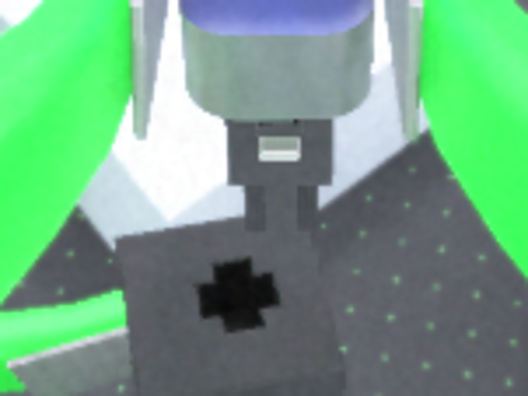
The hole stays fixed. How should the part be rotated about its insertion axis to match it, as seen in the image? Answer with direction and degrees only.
counterclockwise 11 degrees

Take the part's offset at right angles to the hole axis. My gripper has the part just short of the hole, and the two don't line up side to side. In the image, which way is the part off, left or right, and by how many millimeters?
Right, 4.4 mm

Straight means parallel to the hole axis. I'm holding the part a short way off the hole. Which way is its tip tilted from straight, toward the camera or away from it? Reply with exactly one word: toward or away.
toward

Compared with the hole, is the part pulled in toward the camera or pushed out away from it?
Pushed out

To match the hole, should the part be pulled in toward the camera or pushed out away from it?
Pulled in
